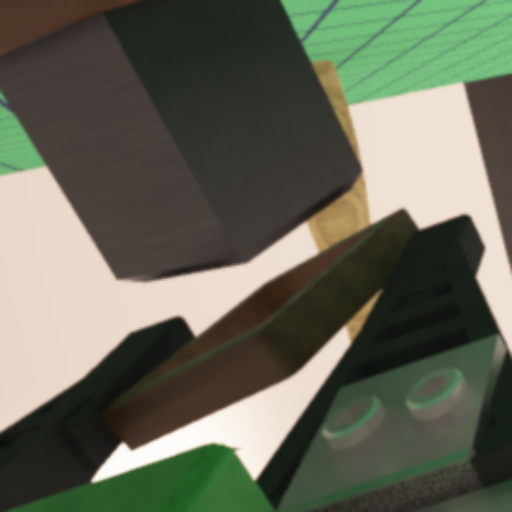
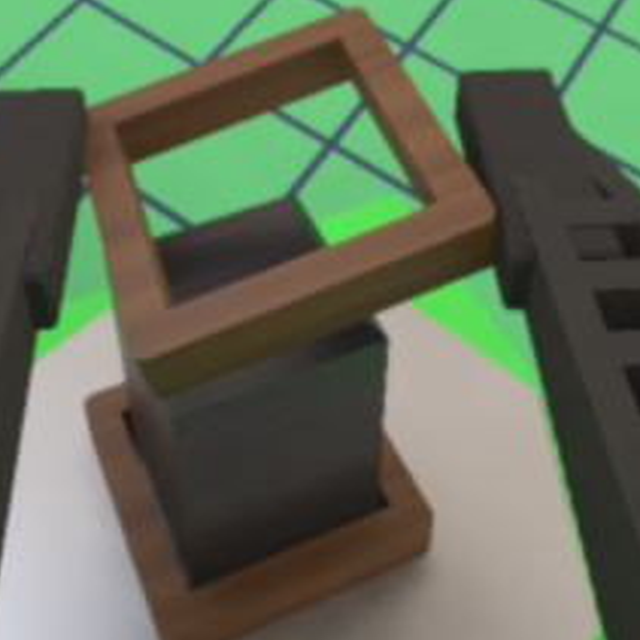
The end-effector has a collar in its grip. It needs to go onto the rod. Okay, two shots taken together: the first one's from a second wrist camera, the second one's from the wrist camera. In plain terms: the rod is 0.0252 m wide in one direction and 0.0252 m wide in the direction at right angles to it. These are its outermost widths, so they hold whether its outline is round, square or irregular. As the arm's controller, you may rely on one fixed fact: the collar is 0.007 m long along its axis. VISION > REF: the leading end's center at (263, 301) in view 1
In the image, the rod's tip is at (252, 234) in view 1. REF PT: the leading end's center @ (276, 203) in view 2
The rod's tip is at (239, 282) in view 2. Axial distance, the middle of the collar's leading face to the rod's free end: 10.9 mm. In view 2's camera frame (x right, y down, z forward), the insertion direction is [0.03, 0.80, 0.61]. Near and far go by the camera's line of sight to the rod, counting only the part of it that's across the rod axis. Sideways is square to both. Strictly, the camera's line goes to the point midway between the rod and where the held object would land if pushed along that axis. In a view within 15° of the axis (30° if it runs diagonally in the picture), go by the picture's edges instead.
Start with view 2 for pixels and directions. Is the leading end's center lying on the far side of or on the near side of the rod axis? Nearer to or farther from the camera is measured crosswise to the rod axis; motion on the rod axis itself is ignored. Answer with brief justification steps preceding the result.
View 2: leading end at (276, 203), rod at (239, 282)
View 1: leading end at (263, 301), rod at (252, 234)
Let g be the gap along the axis, d the offset away from view 2's camera, and s the offset to the right in view 2
s ≈ 4.6 mm
In view 2 it looks 8.1 mm out along the axis: 0.66 g + 0.75 d - 0.02 s = 8.1
In view 1 it looks 9.9 mm out along the axis: 0.98 g - 0.18 d - 0.11 s = 9.9
Solving: g = 10.9 mm, d = 1.4 mm
Answer: far side
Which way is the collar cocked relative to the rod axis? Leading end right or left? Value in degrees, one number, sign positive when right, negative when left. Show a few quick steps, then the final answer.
Leading end at (276, 203)
10 mm back along its center line: (255, 140)
If it were straight, that would be at (274, 133)
The difference has a component of 19.4 px left
At about 9.74 px/mm, that's 19.4 / 9.74 = 2.0 mm
Its tail end leans asin(2.0 / 10) = 12° that way, so its leading end points right
Answer: +12
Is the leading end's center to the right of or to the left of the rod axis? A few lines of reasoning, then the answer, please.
Leading end at (276, 203), rod at (239, 282)
Gap along the axis ≈ 10.9 mm
Pushed straight on, it lands at (278, 271)
Its miss has a component of 39.9 px right
Scale that way ≈ 8.76 px/mm
Offset = 39.9 / 8.76 = 4.6 mm
Answer: right
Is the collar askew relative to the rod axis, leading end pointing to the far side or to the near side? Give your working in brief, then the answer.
Leading end at (276, 203)
10 mm back along its center line: (255, 140)
If it were straight, that would be at (274, 133)
The difference has a component of 4.6 px to the near side
At about 6.41 px/mm, that's 4.6 / 6.41 = 0.7 mm
Its tail end leans asin(0.7 / 10) = 4° that way, so its leading end points to the far side
Answer: far side
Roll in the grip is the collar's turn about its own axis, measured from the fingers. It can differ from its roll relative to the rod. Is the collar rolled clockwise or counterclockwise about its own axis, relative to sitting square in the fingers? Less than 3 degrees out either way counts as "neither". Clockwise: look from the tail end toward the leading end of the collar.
counterclockwise
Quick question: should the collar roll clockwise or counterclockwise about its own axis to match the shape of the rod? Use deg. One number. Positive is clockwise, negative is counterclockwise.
-6
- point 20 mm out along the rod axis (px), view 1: (314, 346)
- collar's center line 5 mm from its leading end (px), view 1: (283, 327)
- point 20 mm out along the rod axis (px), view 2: (231, 150)
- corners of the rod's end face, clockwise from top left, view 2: (122, 248), (286, 195), (365, 319), (182, 386)
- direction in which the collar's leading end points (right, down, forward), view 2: [0.22, 0.72, 0.65]
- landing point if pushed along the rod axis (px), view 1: (229, 240)
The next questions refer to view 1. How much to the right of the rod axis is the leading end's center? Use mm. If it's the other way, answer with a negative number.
-3.1
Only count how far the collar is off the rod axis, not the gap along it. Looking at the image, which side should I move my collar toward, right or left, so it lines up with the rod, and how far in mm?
Right, 3.1 mm
